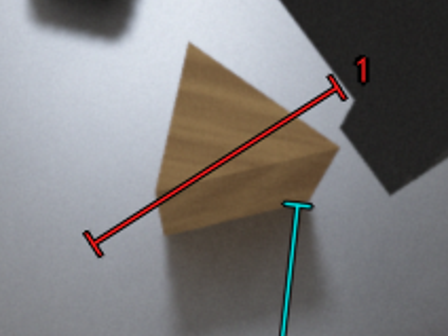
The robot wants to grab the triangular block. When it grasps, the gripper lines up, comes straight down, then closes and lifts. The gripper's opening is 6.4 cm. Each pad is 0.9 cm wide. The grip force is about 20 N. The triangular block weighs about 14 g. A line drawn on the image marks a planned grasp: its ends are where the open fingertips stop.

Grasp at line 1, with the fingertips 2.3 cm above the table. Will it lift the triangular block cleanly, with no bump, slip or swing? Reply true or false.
true
